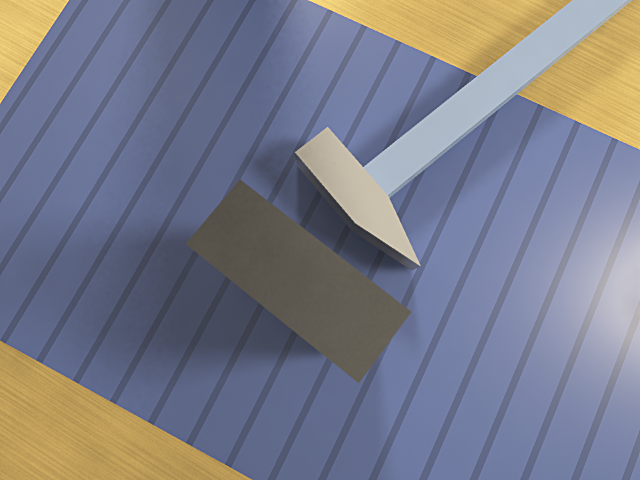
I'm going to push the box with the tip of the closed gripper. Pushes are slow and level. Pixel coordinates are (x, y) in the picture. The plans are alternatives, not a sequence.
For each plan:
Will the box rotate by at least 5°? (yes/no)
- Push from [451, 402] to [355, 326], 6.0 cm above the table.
no
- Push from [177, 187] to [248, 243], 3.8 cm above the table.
no
